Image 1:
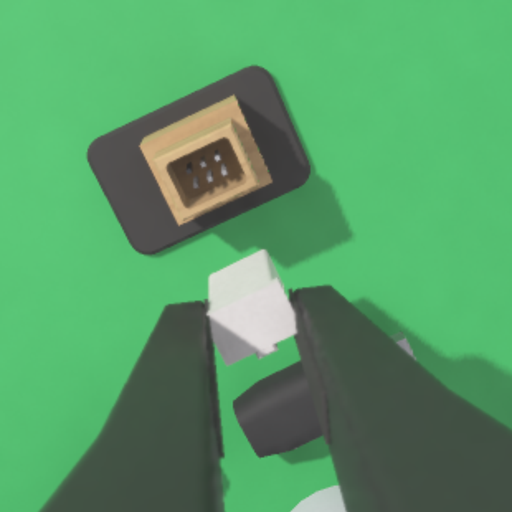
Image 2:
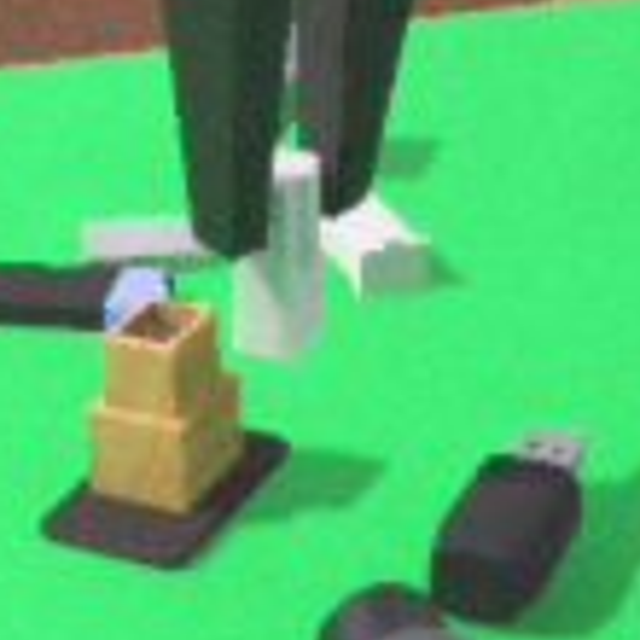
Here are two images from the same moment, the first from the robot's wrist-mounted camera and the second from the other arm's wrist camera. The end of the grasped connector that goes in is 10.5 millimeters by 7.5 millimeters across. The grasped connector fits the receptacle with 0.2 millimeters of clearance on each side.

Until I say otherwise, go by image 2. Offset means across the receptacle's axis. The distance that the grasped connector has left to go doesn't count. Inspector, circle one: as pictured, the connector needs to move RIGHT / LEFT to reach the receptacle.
Left

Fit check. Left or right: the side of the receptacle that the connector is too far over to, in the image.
Right

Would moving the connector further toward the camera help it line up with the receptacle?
No

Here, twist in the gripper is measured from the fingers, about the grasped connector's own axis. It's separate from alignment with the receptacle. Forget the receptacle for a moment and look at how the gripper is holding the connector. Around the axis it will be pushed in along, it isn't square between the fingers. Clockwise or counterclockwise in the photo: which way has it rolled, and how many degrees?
counterclockwise, 20 degrees

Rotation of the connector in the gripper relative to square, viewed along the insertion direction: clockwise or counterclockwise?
Counterclockwise
